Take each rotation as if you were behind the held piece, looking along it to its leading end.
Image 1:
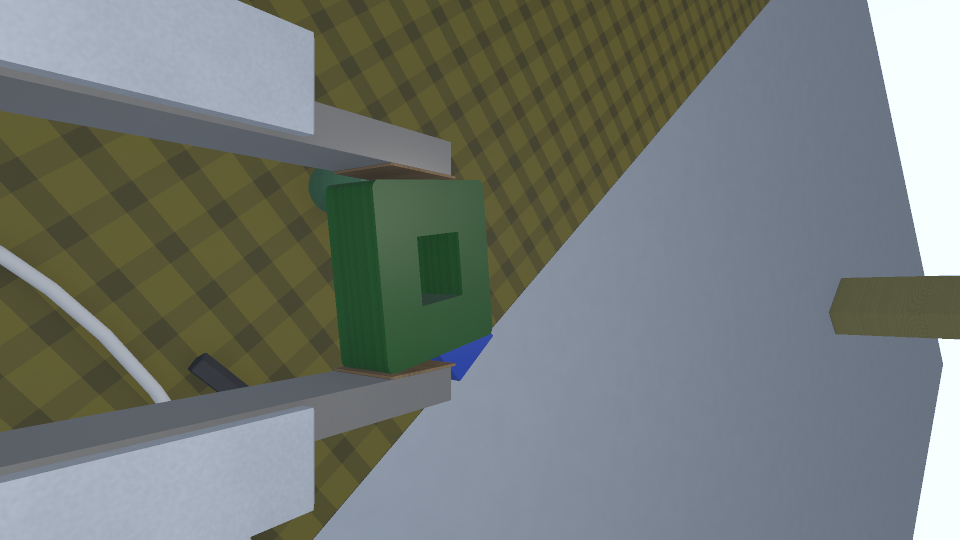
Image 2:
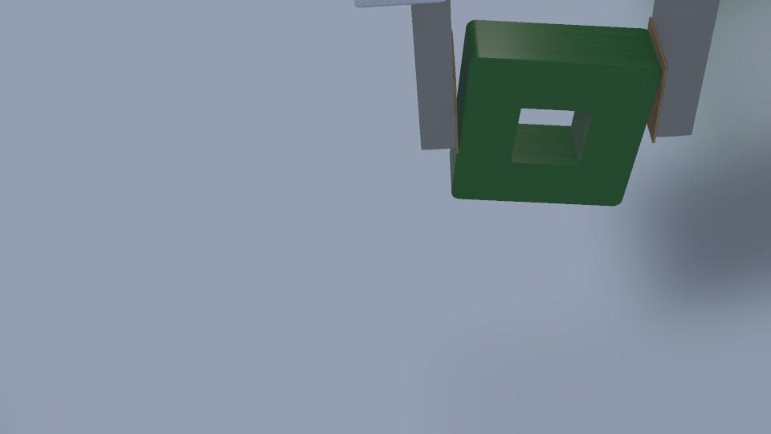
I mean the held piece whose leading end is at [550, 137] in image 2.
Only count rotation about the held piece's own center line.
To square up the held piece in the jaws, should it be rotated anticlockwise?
No

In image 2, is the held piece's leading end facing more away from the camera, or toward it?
Toward
